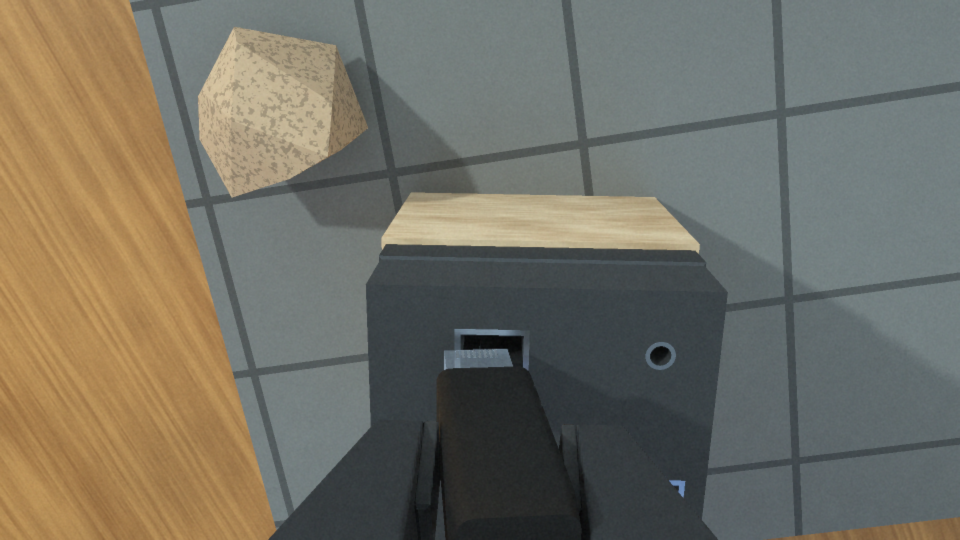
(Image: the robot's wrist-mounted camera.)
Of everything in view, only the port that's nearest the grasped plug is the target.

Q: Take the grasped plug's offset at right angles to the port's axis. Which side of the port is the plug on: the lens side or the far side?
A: the far side
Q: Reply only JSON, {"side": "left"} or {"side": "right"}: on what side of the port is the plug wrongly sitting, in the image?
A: {"side": "left"}
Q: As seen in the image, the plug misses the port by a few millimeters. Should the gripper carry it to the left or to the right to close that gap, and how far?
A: To the right, 2.8 mm
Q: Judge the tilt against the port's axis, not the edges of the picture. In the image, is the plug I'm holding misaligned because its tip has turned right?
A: No
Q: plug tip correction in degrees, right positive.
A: 7
